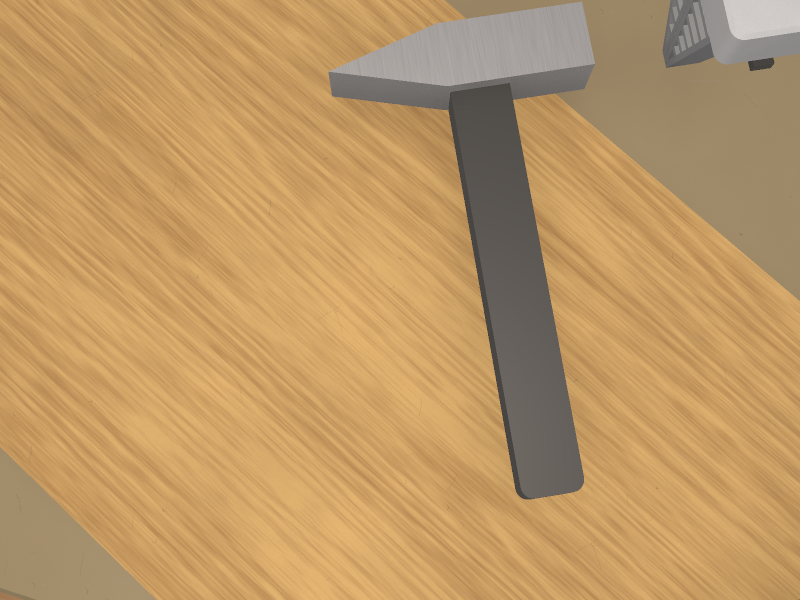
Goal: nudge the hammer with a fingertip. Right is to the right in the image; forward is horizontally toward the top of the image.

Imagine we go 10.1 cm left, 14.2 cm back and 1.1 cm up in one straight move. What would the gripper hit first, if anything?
The hammer
